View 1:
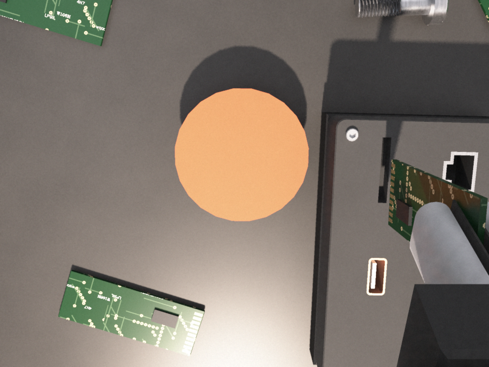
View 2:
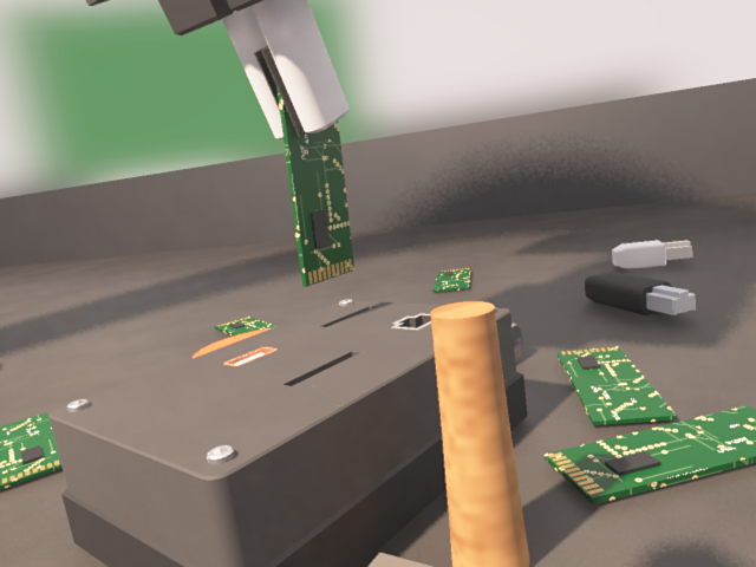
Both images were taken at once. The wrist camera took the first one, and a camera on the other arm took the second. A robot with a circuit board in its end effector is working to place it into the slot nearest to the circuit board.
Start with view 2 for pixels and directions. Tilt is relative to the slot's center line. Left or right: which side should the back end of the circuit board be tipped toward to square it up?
Left
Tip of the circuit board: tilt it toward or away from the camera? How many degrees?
Toward, 2°
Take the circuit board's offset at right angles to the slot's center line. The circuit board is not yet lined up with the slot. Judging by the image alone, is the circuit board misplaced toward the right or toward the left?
Toward the left
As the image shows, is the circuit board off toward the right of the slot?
No
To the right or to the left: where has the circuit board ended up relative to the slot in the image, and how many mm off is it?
To the left, 4.0 mm
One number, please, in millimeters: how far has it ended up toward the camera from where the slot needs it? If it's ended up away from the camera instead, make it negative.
+3.1 mm
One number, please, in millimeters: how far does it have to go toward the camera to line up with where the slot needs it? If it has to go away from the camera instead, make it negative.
-3.1 mm
